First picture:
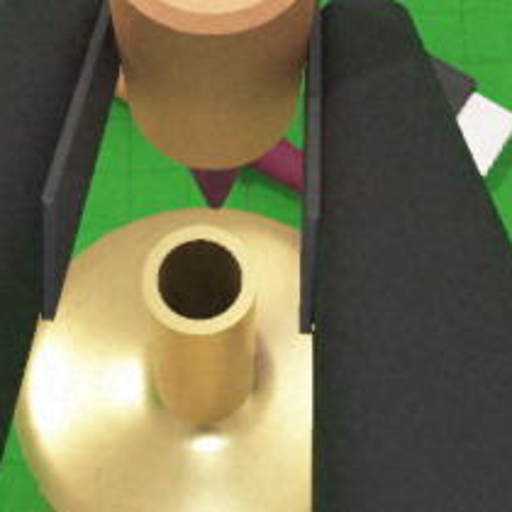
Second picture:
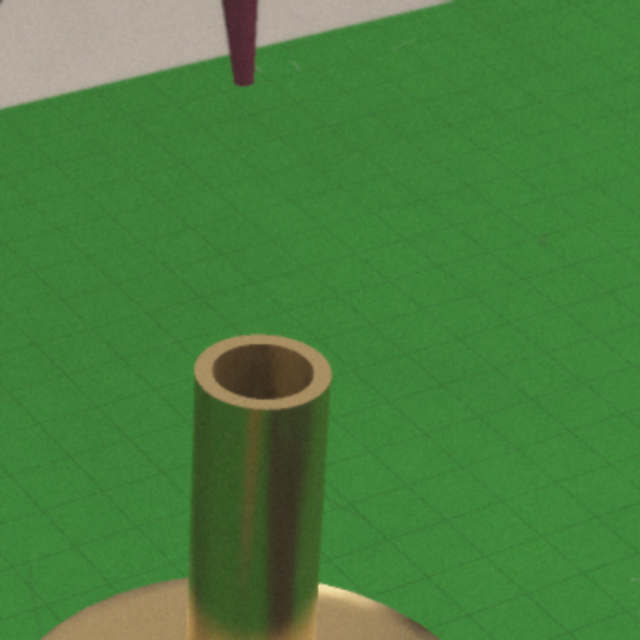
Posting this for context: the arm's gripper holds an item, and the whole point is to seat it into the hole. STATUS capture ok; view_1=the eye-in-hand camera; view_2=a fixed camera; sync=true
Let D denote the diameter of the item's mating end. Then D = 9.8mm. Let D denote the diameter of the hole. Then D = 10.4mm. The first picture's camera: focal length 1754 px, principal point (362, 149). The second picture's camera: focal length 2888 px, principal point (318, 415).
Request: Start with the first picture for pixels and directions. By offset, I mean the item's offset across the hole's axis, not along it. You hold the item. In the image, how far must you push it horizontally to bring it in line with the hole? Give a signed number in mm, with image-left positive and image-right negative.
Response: +2.0 mm
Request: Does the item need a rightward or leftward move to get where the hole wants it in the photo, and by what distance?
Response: Leftward, 2.0 mm
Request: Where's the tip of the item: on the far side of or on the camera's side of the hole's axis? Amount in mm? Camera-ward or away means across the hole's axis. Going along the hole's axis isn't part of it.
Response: 2.5 mm to the camera's side
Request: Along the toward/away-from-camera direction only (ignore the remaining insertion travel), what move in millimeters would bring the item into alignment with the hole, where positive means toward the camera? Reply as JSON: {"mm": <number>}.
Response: {"mm": -2.5}
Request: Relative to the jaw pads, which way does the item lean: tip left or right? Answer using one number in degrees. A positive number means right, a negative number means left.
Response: -1
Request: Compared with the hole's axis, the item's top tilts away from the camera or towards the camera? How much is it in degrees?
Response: 9° towards
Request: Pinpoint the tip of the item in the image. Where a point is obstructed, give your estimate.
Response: (215, 200)
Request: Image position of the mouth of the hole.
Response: (199, 279)
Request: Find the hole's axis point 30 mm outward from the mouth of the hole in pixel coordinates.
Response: (195, 186)
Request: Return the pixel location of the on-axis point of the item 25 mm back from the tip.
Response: (214, 140)
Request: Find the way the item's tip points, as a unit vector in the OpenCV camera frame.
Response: [-0.08, 0.25, 0.97]
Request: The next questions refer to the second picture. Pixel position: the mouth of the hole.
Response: (263, 371)
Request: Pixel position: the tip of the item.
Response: (244, 82)
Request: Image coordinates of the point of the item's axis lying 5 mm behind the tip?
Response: (241, 33)
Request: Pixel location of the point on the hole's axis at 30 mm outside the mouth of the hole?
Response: (275, 109)
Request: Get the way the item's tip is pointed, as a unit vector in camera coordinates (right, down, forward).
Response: [0.04, 0.90, 0.44]
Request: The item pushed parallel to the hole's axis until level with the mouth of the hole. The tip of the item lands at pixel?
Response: (233, 364)
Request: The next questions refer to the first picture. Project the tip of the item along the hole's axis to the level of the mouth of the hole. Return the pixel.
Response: (217, 298)
